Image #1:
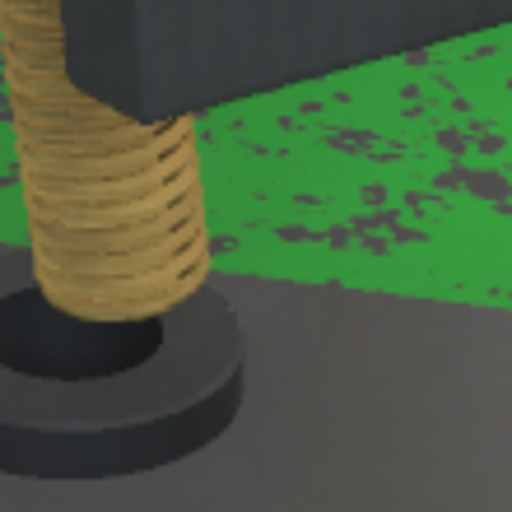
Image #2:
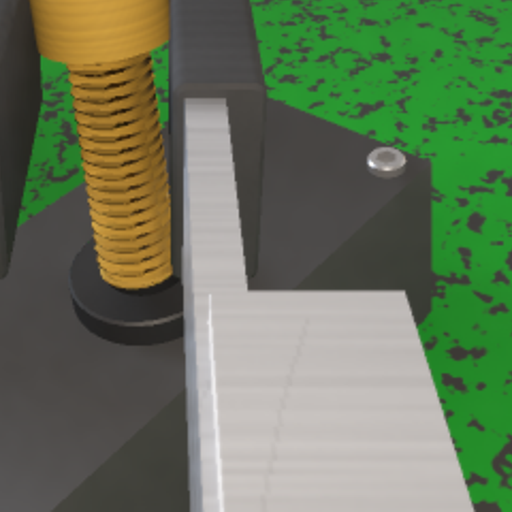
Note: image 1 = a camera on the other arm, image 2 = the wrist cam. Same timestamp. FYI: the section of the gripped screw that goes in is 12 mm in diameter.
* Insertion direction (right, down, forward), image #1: [-0.03, 0.88, 0.47]
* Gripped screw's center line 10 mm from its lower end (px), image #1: [107, 151]
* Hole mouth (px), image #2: [145, 265]
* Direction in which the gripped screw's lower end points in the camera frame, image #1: [0.10, 0.84, 0.54]
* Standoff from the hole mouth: 3 mm
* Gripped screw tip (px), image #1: [124, 275]
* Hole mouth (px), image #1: [69, 330]
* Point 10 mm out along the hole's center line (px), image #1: [71, 201]
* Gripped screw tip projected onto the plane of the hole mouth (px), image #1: [123, 319]
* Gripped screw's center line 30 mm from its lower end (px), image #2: [111, 79]
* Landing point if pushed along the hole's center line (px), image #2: [142, 284]
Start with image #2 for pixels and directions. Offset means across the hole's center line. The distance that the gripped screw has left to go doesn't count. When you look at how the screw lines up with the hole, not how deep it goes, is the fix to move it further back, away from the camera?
Yes
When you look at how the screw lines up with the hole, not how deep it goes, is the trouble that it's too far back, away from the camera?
No
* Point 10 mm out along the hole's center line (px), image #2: [137, 213]
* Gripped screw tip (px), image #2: [139, 266]
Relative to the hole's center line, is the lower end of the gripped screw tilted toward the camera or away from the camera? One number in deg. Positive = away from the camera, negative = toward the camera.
-8
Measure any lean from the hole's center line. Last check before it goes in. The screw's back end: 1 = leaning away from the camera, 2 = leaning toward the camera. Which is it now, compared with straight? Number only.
1
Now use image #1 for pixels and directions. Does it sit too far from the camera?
Yes.
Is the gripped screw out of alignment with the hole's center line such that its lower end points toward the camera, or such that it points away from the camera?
Away
